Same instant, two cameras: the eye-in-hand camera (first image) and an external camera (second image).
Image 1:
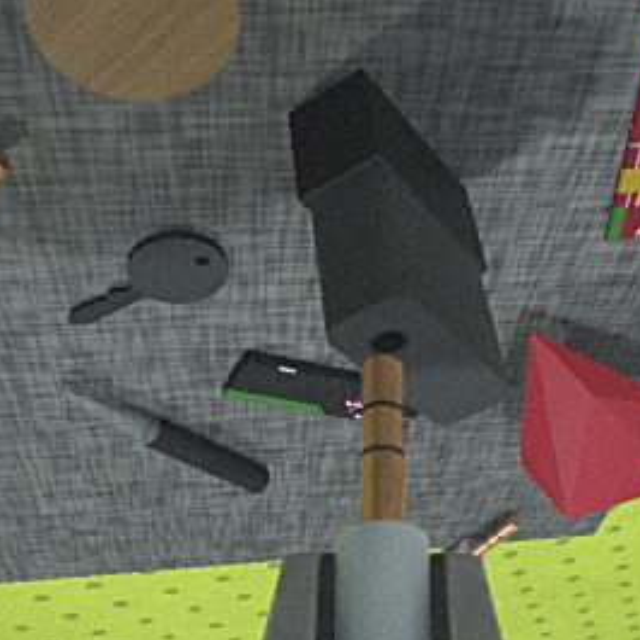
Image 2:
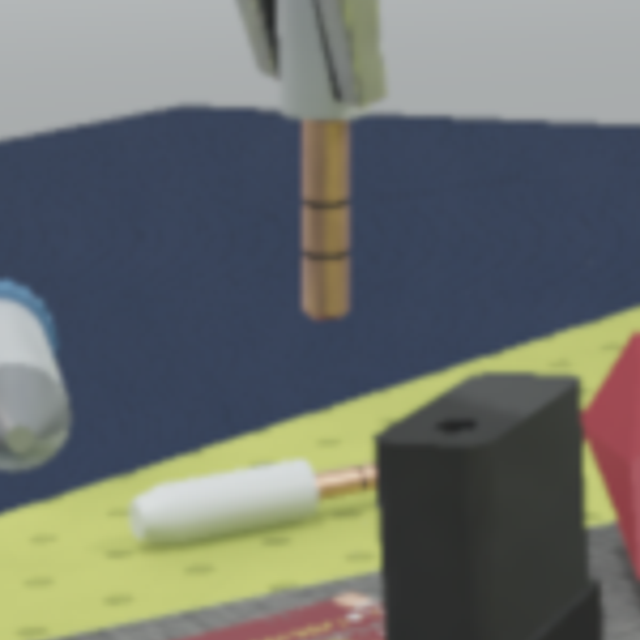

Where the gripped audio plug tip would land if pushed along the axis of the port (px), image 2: (335, 460)
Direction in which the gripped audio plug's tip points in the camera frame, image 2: [0.01, 0.93, 0.37]
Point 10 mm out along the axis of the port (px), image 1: (396, 385)
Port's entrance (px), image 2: (456, 425)

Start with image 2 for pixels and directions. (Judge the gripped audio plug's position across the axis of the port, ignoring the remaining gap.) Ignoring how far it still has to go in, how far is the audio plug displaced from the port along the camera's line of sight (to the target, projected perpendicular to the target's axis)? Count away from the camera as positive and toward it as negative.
-17.2 mm

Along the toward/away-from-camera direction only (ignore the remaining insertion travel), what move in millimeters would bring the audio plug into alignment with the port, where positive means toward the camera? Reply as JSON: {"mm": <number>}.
{"mm": -17.2}
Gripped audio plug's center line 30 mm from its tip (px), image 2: (324, 108)
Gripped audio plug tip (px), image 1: (382, 363)
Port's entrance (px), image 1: (389, 342)

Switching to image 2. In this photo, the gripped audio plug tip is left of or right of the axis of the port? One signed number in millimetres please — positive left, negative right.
18.1

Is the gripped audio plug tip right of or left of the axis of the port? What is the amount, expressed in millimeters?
Left, 18.1 mm
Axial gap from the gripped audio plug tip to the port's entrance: 21.5 mm

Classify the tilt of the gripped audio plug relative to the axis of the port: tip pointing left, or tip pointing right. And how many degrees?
Left, 3°
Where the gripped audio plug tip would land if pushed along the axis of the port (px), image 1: (365, 259)
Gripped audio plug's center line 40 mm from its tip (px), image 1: (382, 613)

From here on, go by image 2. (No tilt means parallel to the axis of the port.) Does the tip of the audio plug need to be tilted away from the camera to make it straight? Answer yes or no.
no

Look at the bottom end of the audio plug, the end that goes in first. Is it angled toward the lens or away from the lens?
away
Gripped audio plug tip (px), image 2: (326, 314)
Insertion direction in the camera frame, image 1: [-0.13, -0.78, 0.61]

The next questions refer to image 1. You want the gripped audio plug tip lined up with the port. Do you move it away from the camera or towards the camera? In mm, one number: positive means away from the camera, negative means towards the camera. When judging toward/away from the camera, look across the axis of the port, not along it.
24.9
